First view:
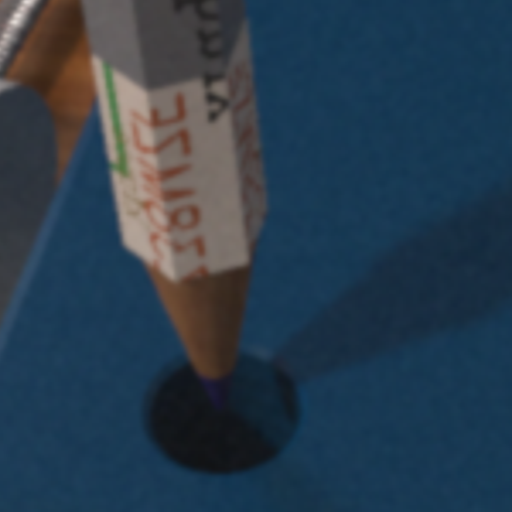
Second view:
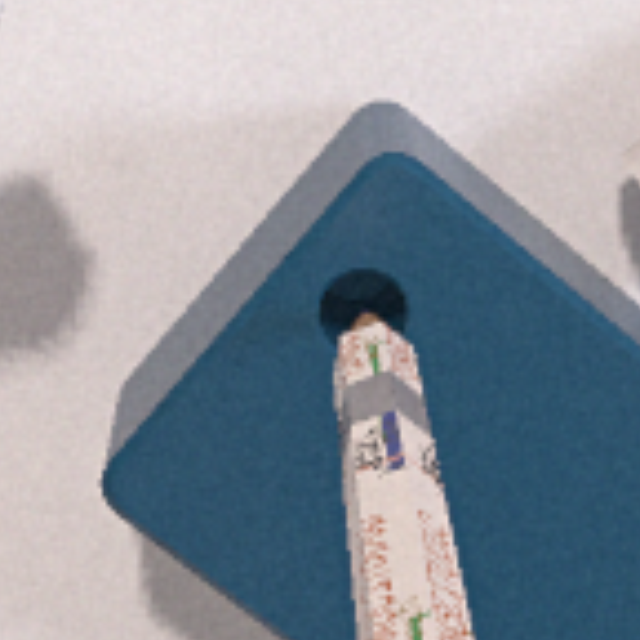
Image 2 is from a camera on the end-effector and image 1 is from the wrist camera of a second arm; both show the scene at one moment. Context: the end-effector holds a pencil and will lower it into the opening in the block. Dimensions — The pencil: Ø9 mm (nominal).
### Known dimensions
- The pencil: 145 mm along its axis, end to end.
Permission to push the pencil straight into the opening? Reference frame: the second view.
Yes. It's lined up and straight, so slide it straight in.
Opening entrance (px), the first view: (224, 407)
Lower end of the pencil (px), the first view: (220, 403)
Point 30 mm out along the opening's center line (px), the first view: (181, 88)
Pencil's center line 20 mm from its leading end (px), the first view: (192, 199)
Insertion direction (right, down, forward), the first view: [0.05, 0.62, 0.78]
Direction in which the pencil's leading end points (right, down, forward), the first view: [0.05, 0.63, 0.78]
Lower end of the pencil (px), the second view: (366, 314)
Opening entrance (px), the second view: (363, 314)
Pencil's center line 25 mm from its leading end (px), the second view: (376, 384)
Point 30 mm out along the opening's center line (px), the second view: (374, 400)
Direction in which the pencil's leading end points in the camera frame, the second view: [-0.06, -0.29, 0.96]
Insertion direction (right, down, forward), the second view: [-0.06, -0.29, 0.96]
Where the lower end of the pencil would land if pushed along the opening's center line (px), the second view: (366, 313)
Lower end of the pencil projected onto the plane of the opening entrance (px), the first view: (221, 404)
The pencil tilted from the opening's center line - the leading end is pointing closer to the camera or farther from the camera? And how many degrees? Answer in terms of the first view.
0°
